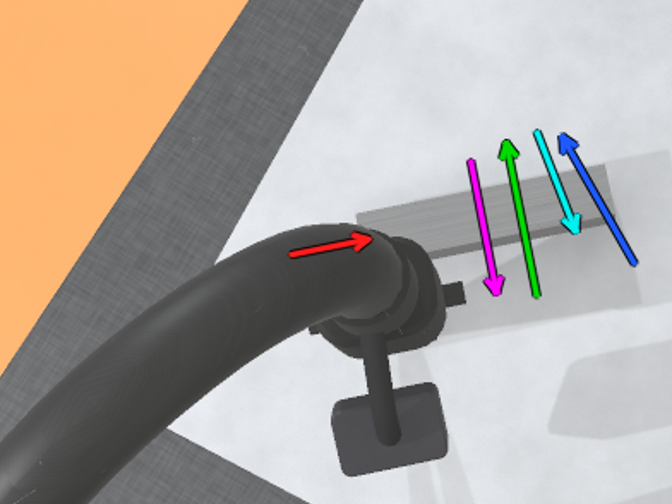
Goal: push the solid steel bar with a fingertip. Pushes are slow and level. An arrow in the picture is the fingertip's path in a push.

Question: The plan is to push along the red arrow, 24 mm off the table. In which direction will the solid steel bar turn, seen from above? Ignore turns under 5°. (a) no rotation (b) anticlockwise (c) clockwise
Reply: a

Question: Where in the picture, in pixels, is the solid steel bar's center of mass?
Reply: (486, 218)

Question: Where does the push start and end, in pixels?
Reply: From (291, 254) to (368, 239)
